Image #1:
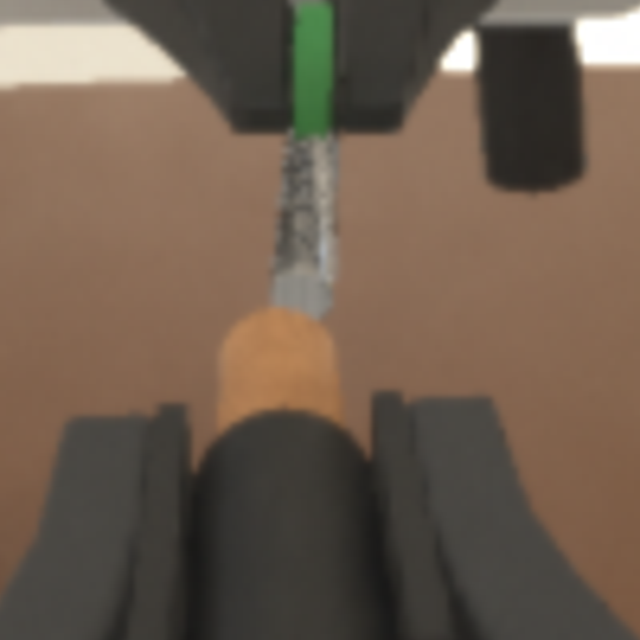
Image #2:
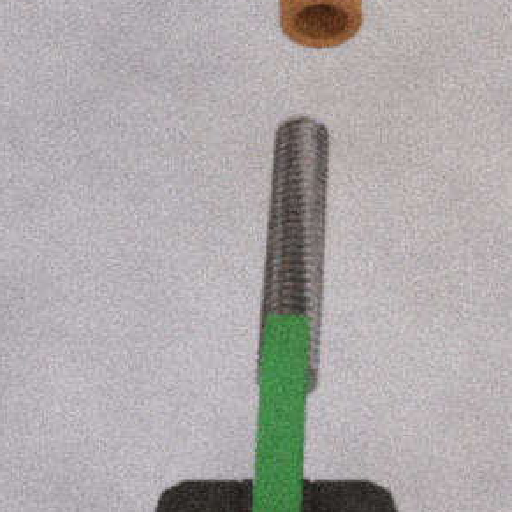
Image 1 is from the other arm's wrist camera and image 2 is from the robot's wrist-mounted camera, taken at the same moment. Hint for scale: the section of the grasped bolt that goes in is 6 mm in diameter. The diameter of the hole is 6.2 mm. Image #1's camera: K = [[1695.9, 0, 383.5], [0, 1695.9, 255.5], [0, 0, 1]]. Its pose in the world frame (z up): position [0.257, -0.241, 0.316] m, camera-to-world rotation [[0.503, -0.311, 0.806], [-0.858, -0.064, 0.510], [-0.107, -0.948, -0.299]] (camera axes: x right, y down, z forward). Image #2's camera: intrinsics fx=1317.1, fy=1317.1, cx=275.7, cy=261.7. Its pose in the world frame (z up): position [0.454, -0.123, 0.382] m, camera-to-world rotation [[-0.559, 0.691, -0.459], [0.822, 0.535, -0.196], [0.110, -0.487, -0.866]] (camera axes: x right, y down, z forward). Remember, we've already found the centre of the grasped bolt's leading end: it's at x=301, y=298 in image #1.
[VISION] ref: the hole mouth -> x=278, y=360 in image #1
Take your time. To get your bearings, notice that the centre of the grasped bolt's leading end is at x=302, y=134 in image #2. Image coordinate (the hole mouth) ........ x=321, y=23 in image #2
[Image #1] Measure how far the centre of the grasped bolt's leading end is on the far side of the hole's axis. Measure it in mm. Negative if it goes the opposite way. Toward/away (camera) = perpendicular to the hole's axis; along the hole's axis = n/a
0
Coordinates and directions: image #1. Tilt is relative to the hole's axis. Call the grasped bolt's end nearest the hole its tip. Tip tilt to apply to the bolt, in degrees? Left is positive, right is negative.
-4°
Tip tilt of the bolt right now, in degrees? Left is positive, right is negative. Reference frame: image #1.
+4°
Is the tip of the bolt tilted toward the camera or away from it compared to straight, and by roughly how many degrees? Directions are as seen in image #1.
Away from the camera, 11°
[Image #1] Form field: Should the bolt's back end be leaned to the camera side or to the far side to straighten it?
The back end should be leaned 11° to the far side.
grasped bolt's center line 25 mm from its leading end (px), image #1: x=309, y=176
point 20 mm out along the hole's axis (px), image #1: x=274, y=281
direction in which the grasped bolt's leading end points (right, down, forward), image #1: [0.01, 0.49, -0.87]
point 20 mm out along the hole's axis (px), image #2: x=326, y=169
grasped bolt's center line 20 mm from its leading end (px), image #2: x=293, y=274
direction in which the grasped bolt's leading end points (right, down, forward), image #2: [0.06, -0.75, 0.66]
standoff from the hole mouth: 15 mm
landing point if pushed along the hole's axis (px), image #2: x=299, y=24
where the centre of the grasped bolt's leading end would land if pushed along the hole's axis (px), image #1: x=307, y=360
